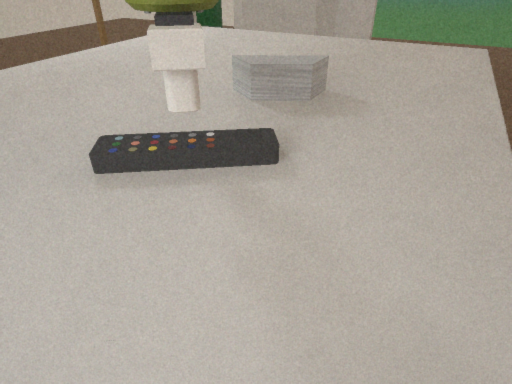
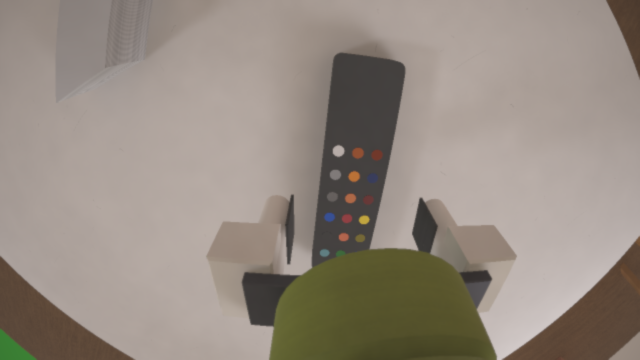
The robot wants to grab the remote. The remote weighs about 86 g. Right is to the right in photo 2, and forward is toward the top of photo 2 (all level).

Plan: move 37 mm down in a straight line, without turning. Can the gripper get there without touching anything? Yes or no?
Yes
